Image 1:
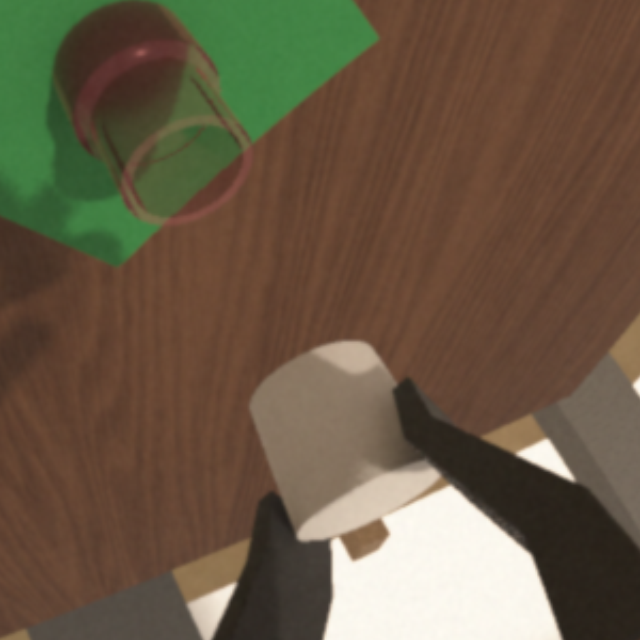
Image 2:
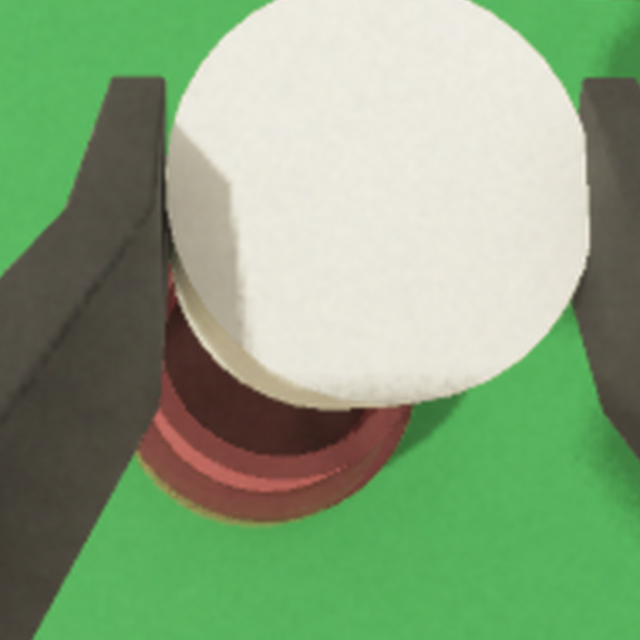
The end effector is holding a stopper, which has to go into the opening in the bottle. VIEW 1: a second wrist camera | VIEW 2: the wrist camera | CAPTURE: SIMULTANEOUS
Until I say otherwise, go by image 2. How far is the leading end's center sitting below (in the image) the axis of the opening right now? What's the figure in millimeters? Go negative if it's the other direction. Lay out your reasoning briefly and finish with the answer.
Leading end at (326, 250), opening at (281, 333)
Gap along the axis ≈ 73.6 mm
Pushed straight in, it lands at (274, 349)
Its miss has a component of 16.6 px down in the image
Scale that way ≈ 7.54 px/mm
Offset = 16.6 / 7.54 = 2.2 mm
Answer: +2.2
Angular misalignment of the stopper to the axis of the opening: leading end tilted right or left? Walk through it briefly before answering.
Leading end at (326, 250)
20 mm back along its center line: (363, 206)
If it were straight, that would be at (350, 205)
The difference has a component of 12.7 px right
At about 12.21 px/mm, that's 12.7 / 12.21 = 1.0 mm
Its tail end leans asin(1.0 / 20) = 3° that way, so its leading end points left
Answer: left
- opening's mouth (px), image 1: (188, 173)
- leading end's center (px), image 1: (313, 382)
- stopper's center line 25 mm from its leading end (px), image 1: (365, 485)
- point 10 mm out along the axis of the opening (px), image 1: (202, 196)
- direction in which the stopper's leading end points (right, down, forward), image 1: [-0.41, -0.84, 0.35]
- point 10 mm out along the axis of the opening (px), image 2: (287, 322)
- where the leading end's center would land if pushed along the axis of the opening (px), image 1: (186, 167)
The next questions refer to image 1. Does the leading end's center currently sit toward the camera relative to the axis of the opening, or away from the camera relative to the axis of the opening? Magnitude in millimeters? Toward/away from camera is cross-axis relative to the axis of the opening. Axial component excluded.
toward, 2.4 mm
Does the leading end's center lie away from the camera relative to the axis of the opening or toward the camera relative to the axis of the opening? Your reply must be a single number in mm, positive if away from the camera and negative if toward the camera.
-2.4
